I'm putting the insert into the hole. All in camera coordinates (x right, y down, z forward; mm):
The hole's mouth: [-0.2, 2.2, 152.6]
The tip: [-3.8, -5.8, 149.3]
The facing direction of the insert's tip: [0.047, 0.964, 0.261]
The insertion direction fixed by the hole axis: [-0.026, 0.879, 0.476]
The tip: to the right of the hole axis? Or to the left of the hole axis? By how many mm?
Left, 3.9 mm

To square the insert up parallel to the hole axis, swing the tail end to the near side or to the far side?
Near side

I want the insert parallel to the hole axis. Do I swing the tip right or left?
Left

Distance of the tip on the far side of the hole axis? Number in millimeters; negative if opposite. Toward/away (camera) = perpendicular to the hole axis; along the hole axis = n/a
0.9
